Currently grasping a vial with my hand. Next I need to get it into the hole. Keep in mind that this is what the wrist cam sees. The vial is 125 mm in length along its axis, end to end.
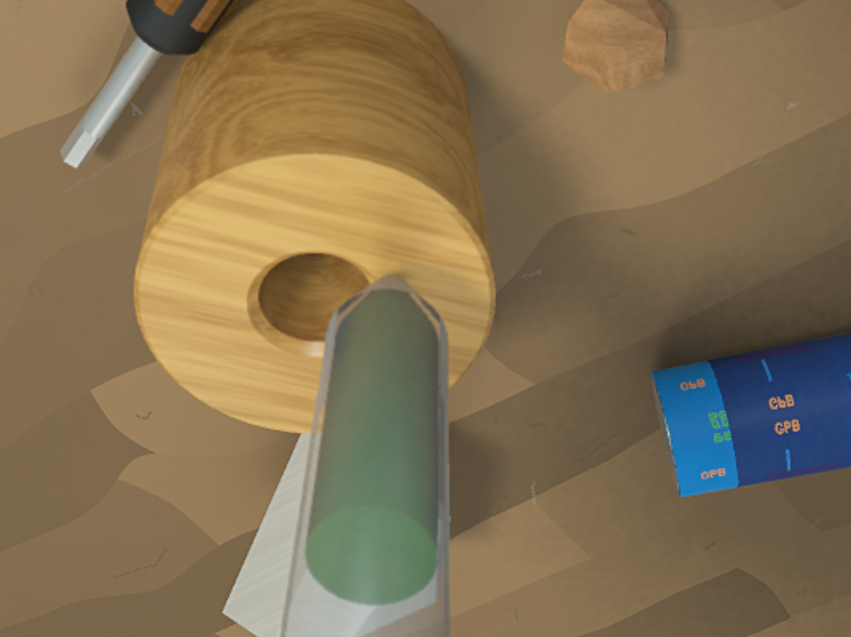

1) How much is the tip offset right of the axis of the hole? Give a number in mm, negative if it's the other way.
13

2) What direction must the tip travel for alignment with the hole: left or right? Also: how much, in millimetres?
left, 13 mm

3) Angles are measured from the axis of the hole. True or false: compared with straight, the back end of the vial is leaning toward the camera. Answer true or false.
true

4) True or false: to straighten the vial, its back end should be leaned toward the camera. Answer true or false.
false

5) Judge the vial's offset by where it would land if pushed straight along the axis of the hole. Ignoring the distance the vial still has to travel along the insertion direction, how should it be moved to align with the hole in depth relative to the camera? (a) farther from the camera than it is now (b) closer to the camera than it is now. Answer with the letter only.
a

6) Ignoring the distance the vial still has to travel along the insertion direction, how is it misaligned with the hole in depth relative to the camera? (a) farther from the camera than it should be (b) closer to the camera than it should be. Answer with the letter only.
b

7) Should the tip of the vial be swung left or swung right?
It should be swung left.

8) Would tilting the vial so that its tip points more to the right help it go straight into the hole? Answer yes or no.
no

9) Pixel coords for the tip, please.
(391, 286)

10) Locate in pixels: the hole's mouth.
(315, 305)

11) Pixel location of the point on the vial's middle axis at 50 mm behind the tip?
(377, 464)

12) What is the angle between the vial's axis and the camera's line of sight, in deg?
30°

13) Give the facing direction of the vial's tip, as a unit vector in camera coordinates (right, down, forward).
[0.08, -0.52, 0.85]

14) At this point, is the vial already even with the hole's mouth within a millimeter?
yes

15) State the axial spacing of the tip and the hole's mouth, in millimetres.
1 mm

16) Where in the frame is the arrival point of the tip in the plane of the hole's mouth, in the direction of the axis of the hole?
(391, 284)
